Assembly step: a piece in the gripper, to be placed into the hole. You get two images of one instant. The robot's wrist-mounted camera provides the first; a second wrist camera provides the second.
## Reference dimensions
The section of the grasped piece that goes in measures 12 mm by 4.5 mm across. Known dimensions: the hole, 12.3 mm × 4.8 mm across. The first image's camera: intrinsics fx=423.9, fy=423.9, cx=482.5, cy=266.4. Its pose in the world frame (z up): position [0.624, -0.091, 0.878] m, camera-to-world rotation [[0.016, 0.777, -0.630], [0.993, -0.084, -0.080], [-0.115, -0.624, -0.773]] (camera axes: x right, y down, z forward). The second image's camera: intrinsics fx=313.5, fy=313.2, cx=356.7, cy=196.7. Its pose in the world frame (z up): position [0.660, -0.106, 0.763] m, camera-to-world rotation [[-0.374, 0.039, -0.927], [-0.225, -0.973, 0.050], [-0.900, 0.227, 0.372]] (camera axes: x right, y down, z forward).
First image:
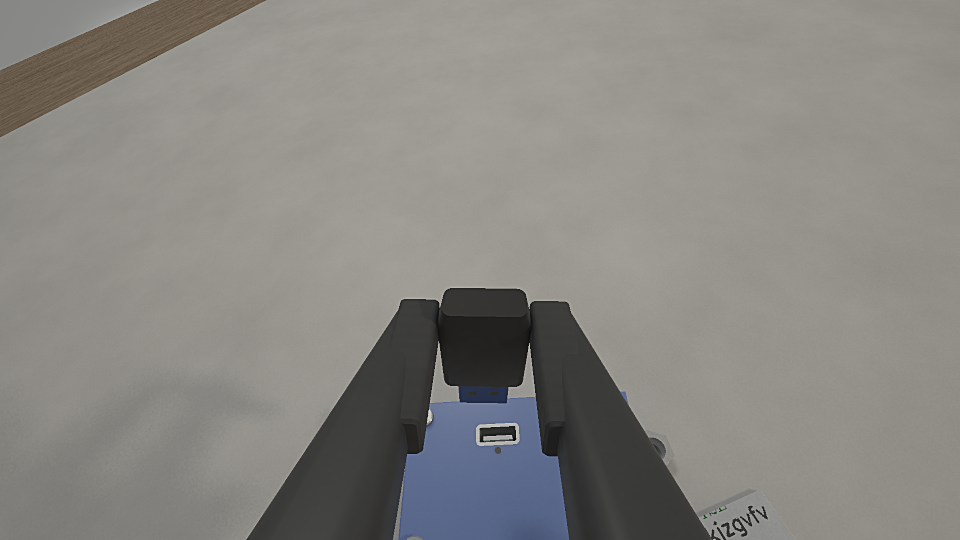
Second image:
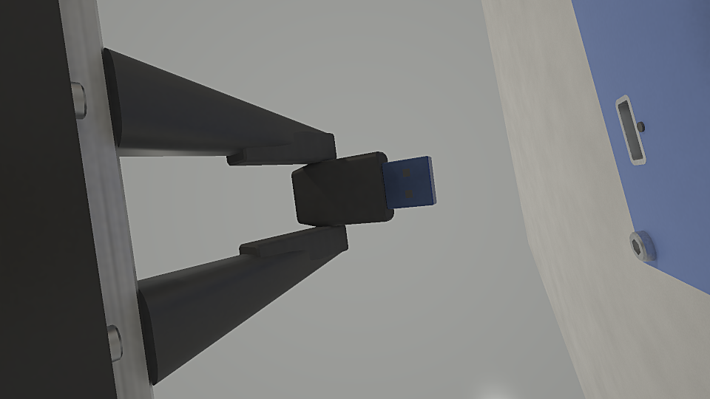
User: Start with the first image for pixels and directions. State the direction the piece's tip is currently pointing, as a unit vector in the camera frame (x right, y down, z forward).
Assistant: [-0.01, 0.67, 0.75]

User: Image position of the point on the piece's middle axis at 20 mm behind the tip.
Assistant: (483, 354)

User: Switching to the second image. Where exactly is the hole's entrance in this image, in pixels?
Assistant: (630, 130)

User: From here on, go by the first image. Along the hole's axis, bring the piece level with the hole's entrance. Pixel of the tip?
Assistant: (497, 443)

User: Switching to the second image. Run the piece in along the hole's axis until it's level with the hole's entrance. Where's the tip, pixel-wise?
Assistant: (636, 129)

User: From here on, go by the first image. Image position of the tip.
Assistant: (483, 394)

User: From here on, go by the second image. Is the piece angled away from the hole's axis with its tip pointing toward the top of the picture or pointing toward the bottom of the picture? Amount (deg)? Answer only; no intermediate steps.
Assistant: Down, 6.8°

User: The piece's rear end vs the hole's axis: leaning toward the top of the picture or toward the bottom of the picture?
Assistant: Up

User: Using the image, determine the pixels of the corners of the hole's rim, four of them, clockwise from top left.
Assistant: (617, 105), (627, 99), (643, 158), (633, 160)

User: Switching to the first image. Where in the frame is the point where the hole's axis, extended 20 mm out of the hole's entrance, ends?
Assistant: (491, 412)

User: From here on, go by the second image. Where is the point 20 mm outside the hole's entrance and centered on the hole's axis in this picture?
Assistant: (523, 157)

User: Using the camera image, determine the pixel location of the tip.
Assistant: (432, 180)

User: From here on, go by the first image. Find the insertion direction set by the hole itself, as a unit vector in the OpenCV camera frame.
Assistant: [0.11, 0.62, 0.77]

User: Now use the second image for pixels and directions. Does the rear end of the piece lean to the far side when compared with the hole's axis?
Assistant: Yes

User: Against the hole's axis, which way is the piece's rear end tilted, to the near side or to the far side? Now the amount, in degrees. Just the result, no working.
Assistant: Far side, 3.1°

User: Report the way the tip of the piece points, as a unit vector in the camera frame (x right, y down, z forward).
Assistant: [0.90, -0.10, -0.42]

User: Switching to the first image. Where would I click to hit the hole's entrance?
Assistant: (497, 434)

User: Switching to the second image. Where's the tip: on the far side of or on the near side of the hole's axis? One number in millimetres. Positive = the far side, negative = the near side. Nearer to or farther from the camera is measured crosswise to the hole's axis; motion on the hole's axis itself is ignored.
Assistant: -3

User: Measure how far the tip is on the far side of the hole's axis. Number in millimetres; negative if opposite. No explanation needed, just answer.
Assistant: -3

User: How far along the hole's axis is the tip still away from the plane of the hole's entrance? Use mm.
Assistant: 41 mm

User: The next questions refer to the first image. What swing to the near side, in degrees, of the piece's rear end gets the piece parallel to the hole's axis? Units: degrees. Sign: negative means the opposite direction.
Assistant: 1.0
